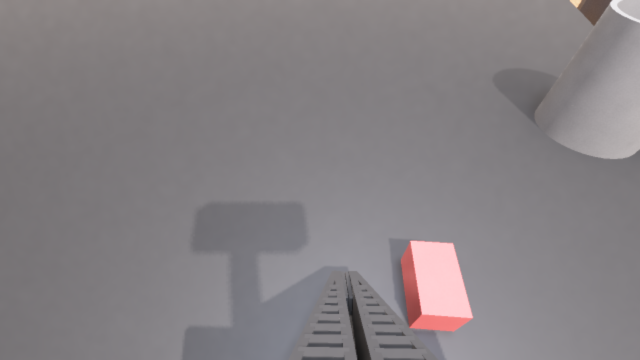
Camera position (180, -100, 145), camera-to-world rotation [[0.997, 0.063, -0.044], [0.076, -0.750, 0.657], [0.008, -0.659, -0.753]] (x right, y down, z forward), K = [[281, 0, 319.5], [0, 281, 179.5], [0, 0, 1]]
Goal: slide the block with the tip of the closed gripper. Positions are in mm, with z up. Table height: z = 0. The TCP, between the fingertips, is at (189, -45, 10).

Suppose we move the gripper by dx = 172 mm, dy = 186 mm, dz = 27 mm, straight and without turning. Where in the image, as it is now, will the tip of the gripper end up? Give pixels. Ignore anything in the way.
(560, 59)

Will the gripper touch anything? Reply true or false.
true

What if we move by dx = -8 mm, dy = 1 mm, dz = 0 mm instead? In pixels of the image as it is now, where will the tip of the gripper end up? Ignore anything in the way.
(328, 274)

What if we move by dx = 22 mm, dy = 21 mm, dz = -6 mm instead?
(383, 248)
